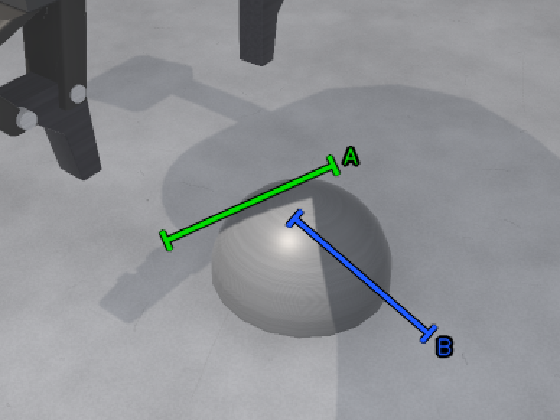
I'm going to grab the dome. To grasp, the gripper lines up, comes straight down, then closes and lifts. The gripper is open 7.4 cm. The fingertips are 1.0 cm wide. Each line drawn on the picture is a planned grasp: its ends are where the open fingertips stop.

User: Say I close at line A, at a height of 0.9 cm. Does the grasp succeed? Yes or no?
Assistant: No
